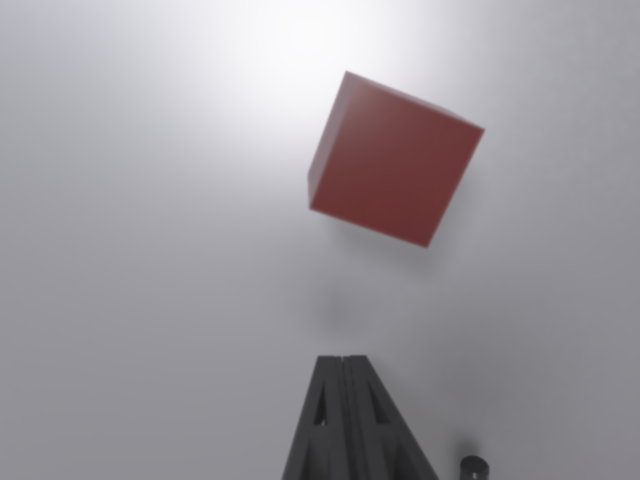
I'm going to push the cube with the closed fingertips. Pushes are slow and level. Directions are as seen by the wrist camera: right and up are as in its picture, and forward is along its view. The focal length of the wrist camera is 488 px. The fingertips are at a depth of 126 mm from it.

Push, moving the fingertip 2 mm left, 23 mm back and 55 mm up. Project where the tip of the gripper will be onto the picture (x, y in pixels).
[337, 144]

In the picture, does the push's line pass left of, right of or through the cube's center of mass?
Left of it

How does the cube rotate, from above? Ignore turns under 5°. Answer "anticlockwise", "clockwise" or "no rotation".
clockwise

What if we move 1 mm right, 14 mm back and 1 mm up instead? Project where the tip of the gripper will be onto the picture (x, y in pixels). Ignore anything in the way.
[348, 382]

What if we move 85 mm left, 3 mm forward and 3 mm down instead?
[18, 381]

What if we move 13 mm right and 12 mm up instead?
[393, 324]

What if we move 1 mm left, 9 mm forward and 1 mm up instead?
[334, 360]

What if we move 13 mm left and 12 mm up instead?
[290, 324]

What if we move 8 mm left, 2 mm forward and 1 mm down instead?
[310, 374]
